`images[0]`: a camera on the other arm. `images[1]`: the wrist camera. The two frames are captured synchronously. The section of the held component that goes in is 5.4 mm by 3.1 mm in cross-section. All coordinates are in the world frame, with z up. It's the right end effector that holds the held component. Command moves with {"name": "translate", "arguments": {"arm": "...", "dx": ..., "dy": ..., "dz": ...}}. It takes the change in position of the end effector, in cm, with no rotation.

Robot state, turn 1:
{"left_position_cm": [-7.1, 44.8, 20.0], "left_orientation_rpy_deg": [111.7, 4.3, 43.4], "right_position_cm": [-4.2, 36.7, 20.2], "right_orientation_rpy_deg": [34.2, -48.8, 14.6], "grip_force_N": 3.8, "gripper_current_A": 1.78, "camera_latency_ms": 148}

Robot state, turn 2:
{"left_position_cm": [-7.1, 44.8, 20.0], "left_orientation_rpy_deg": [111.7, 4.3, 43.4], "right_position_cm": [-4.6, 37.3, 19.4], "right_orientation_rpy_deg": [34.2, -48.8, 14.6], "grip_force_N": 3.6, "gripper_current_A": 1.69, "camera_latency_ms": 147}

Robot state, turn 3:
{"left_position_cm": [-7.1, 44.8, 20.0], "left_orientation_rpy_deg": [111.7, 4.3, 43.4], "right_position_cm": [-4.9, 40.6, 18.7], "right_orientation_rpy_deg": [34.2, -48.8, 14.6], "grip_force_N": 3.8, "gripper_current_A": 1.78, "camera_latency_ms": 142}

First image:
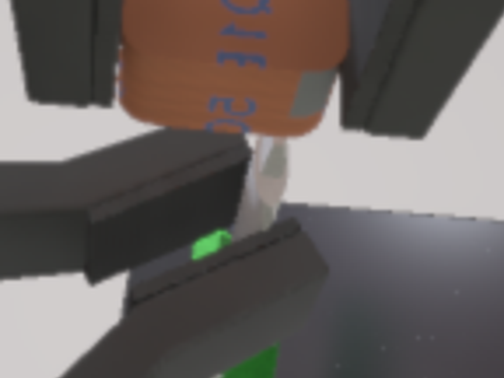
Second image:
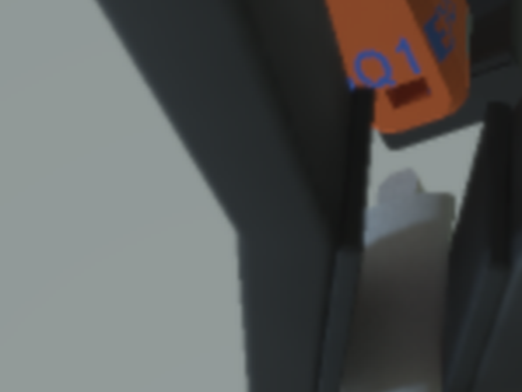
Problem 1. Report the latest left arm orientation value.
[111.7, 4.3, 43.4]

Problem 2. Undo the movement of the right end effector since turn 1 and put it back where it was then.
{"name": "translate", "arguments": {"arm": "right", "dx": 0.7, "dy": -3.9, "dz": 1.5}}

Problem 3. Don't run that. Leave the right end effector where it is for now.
{"name": "translate", "arguments": {"arm": "right", "dx": 0.0, "dy": 0.0, "dz": 0.0}}
